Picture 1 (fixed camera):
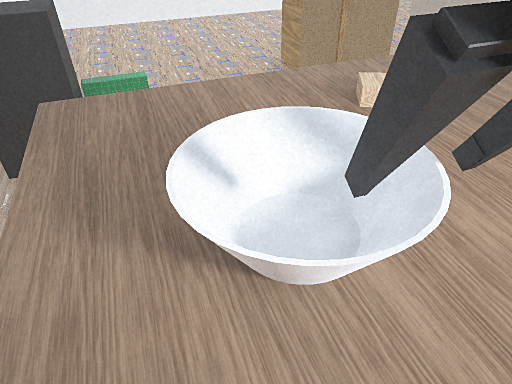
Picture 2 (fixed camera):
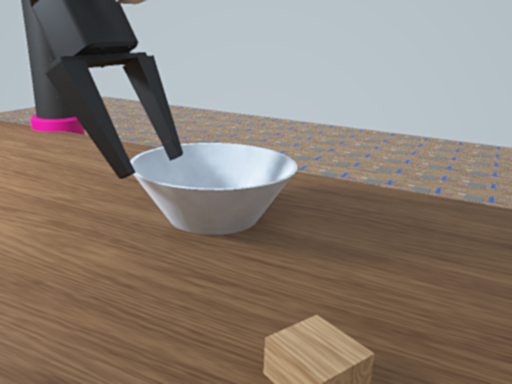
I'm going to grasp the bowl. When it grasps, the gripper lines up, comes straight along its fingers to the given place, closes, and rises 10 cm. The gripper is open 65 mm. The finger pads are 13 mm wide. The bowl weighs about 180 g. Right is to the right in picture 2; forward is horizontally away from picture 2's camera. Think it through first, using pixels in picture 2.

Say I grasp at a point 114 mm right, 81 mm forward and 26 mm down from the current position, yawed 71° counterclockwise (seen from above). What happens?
Open fingertips: (251, 165) and (293, 178)
Their height above the table: 35 mm
Way in: a finger hits the bowl at (291, 161).
Answer: A finger hits the bowl on the way in.
